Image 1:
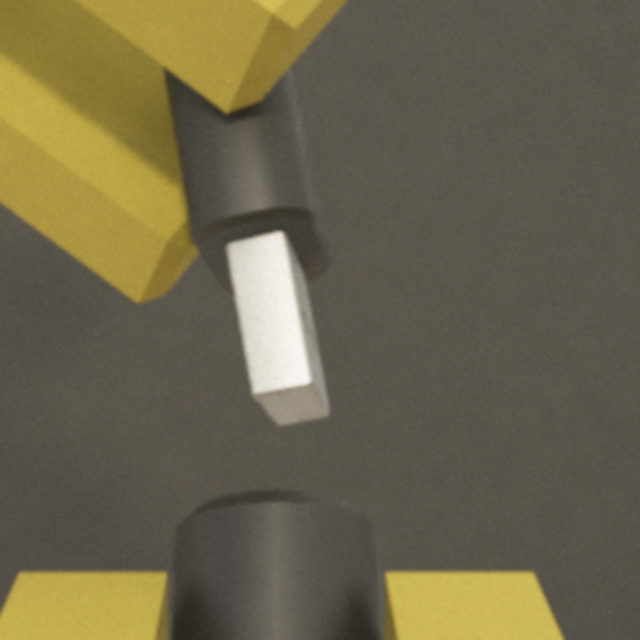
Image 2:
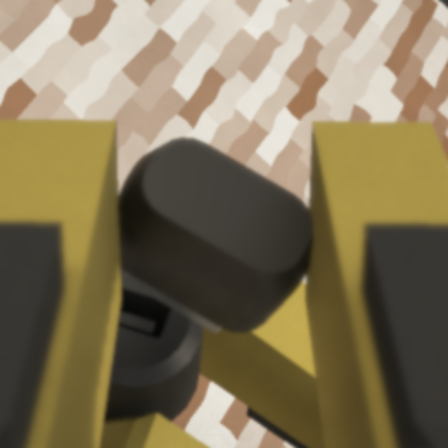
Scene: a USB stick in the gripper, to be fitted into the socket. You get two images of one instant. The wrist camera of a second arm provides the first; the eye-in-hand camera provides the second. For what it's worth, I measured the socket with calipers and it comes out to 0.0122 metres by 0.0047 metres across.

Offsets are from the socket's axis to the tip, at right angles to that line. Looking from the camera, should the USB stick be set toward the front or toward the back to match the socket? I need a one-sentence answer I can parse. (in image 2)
It should be set toward the back.
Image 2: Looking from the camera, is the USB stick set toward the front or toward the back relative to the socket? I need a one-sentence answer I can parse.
It is set toward the front.
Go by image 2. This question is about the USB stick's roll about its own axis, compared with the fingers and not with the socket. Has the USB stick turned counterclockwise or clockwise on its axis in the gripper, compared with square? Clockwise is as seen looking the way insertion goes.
clockwise
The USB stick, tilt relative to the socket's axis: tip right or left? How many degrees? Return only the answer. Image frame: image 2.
left, 6 degrees
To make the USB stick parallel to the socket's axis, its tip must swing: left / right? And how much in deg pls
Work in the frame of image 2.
right, 6 degrees
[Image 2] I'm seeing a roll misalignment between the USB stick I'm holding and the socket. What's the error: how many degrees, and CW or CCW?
9° CW
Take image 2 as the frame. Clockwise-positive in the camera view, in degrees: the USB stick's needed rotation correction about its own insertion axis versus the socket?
-9°
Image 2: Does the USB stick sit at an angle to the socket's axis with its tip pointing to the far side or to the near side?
far side
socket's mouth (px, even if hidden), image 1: [283, 528]
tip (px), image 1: [293, 407]
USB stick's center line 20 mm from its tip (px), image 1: [249, 163]
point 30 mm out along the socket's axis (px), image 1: [282, 201]
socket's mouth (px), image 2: [117, 305]
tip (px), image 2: [179, 290]
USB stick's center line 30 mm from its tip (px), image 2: [224, 210]
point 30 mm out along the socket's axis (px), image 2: [109, 168]
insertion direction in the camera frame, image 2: [-0.06, 0.58, 0.81]
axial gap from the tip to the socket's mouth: 7.4 mm
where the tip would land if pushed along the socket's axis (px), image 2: [178, 318]
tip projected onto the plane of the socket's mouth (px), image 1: [293, 497]
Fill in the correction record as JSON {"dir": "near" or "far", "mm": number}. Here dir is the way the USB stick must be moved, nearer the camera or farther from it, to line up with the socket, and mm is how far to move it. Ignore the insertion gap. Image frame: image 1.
{"dir": "far", "mm": 7.3}
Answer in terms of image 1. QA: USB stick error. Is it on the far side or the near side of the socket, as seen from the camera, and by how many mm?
Near side, 7.3 mm
